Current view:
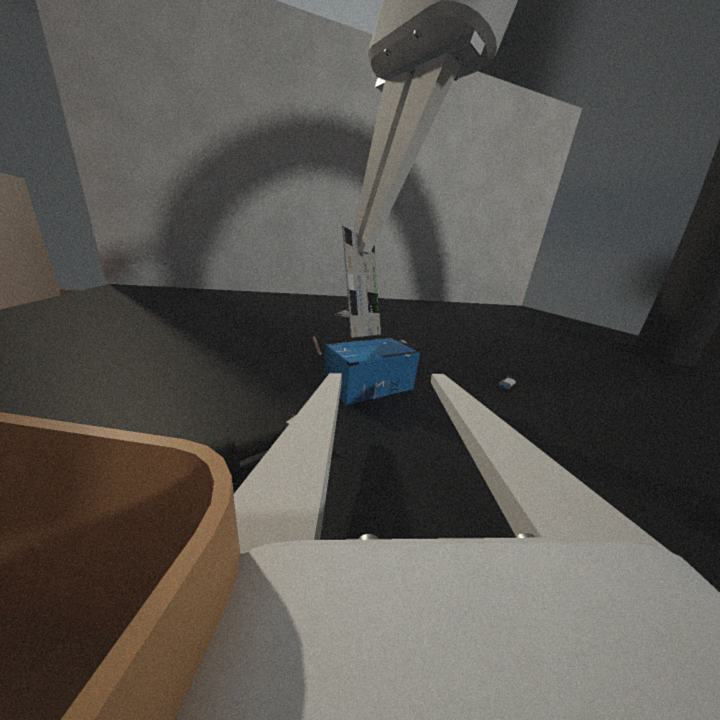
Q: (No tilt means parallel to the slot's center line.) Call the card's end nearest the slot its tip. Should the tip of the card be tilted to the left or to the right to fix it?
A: The tip should be tilted to the left.

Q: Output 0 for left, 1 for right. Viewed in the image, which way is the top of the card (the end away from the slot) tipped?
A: 0

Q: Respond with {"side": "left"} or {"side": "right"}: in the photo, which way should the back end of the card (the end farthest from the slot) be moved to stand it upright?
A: {"side": "right"}

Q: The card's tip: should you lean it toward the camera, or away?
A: away

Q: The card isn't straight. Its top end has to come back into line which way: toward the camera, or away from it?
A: toward
